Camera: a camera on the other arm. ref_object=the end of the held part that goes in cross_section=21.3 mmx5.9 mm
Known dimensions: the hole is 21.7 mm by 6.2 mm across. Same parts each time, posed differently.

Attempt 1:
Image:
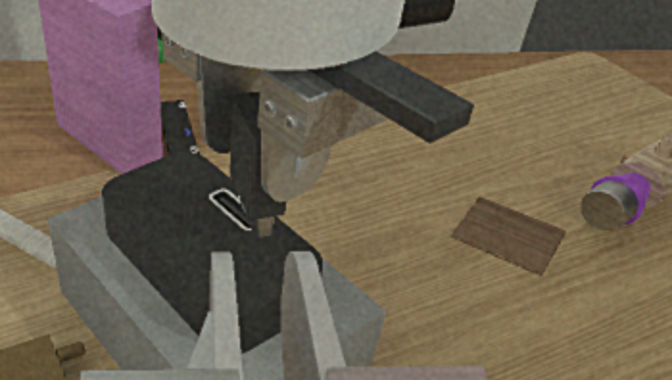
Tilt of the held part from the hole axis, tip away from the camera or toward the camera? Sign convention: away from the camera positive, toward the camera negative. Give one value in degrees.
0
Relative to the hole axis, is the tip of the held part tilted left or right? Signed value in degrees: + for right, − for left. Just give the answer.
0
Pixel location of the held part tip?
(254,215)
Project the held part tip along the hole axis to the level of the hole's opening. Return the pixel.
(252,240)

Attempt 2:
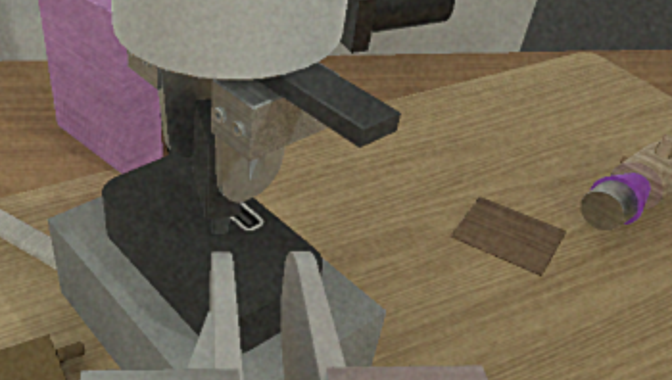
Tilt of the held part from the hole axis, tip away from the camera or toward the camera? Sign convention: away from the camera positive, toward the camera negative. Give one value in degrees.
2
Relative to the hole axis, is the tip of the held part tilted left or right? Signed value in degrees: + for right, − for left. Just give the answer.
-2
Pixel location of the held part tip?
(214,213)
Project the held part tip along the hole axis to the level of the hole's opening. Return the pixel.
(213,218)

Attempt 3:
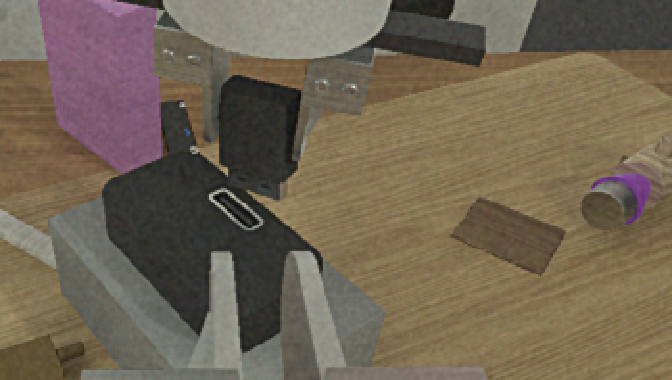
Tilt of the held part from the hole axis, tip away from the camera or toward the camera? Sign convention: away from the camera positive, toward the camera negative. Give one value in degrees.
-4
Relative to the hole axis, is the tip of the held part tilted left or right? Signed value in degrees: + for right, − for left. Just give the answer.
3
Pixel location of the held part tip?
(257,189)
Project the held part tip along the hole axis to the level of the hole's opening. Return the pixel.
(256,202)

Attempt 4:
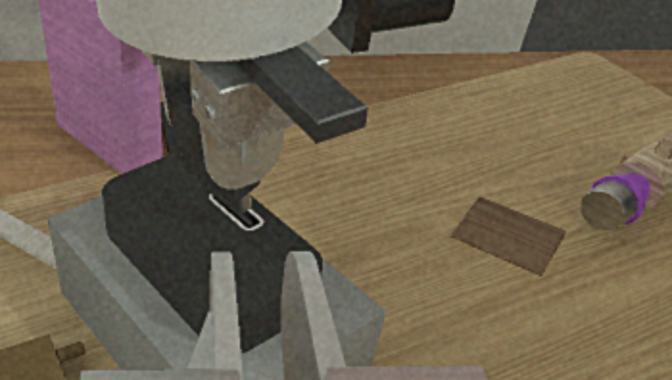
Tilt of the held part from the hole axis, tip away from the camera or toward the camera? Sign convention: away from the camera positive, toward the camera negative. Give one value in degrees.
8
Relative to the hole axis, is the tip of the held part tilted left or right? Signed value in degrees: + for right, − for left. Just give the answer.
8
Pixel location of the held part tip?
(224,194)
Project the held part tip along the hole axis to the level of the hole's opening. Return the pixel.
(223,222)

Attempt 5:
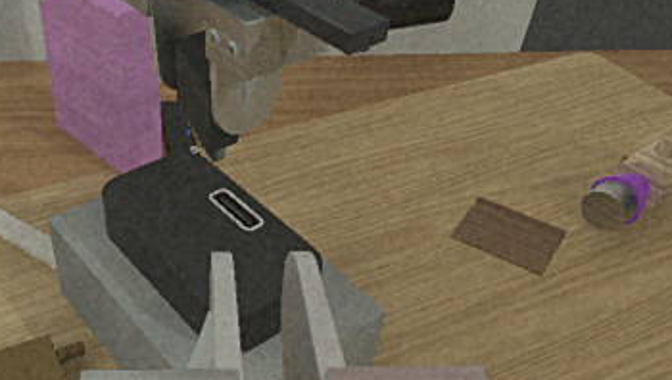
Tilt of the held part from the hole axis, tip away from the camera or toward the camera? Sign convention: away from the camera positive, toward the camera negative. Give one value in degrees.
18
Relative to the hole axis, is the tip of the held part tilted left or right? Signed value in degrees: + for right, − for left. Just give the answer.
-1
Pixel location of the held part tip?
(206,138)
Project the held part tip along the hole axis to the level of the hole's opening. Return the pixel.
(205,180)

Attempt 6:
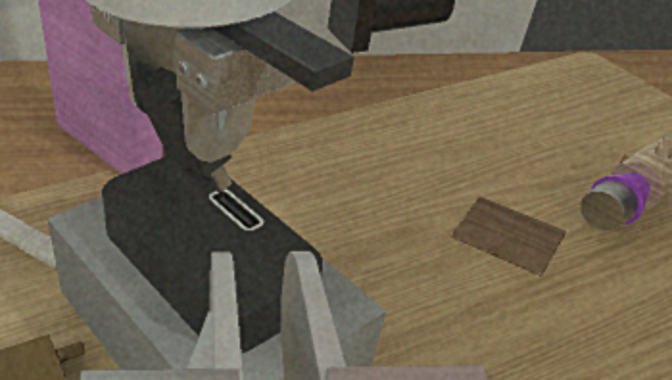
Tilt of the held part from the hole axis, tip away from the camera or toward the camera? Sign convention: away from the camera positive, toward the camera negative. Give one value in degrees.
-2
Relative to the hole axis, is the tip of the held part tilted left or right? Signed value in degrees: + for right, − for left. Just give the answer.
22
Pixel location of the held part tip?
(209,178)
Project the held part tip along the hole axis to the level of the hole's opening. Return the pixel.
(208,206)

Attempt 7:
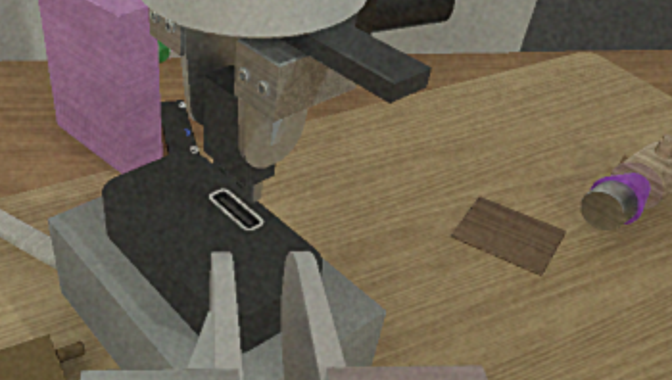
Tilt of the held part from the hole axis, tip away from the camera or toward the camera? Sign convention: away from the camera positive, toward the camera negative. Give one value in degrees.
0
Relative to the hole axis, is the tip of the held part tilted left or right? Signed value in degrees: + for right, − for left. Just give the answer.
0
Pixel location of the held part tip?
(237,184)
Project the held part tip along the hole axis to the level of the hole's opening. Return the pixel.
(235,209)

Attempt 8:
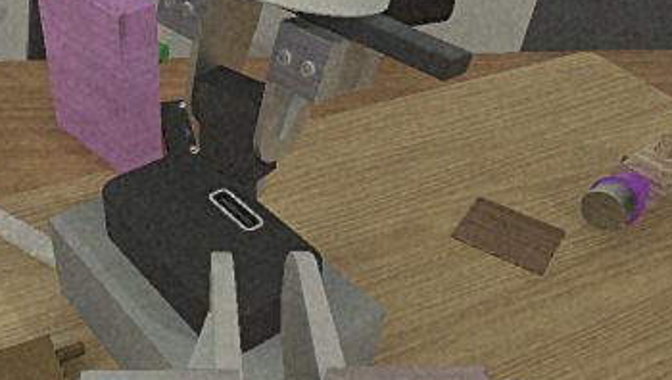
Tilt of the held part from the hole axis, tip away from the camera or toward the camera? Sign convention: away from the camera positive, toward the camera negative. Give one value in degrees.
-1
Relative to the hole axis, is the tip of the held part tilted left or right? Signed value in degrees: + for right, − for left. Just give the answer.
2
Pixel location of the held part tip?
(237,183)
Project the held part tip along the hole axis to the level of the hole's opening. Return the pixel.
(236,209)
